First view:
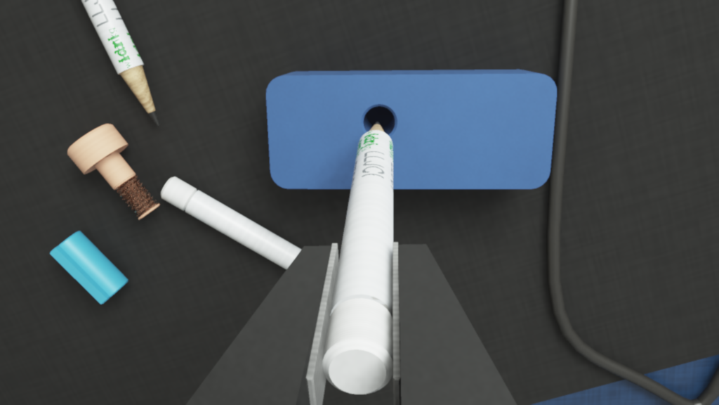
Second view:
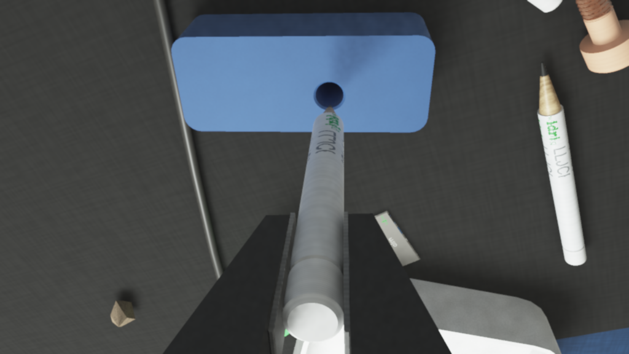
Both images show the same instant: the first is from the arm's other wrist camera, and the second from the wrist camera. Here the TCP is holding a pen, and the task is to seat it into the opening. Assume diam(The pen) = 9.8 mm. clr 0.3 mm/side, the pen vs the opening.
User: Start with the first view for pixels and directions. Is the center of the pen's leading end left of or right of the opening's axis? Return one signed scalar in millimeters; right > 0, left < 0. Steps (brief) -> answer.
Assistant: Leading end at [377, 123], opening at [379, 122]
Gap along the axis ≈ 7.2 mm
Pushed straight in, it lands at [377, 120]
Its miss has a component of 1.5 px left
Scale that way ≈ 3.06 px/mm
Offset = 1.5 / 3.06 = 0.5 mm
Answer: -0.5
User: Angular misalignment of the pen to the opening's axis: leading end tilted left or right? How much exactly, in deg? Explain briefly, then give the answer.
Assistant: Leading end at [377, 123]
50 mm back along its center line: [372, 187]
If it were straight, that would be at [374, 154]
The difference has a component of 2.0 px left
At about 4.32 px/mm, that's 2.0 / 4.32 = 0.5 mm
Its tail end leans asin(0.5 / 50) = 1° that way, so its leading end points right
Answer: 1° right
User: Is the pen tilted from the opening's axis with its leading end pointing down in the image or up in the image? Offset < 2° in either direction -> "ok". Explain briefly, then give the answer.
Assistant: Leading end at [377, 123]
50 mm back along its center line: [372, 187]
If it were straight, that would be at [374, 154]
The difference has a component of 33.9 px down in the image
At about 4.22 px/mm, that's 33.9 / 4.22 = 8.0 mm
Its tail end leans asin(8.0 / 50) = 9° that way, so its leading end points up in the image
Answer: up
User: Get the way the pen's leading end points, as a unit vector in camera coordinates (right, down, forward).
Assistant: [0.05, -0.43, 0.90]
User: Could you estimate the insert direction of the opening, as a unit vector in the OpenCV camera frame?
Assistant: [0.04, -0.28, 0.96]
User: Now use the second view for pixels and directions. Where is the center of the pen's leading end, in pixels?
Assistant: [330, 106]
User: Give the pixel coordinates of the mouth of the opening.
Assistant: [329, 95]
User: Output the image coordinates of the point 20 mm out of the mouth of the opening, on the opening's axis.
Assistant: [327, 121]
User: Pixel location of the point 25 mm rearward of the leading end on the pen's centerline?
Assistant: [328, 130]
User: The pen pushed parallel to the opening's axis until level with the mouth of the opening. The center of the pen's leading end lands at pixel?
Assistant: [330, 97]
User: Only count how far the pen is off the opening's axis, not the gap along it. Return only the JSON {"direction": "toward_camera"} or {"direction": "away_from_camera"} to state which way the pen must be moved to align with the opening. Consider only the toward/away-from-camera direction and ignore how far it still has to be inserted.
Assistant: {"direction": "toward_camera"}
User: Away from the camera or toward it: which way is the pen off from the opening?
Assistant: away
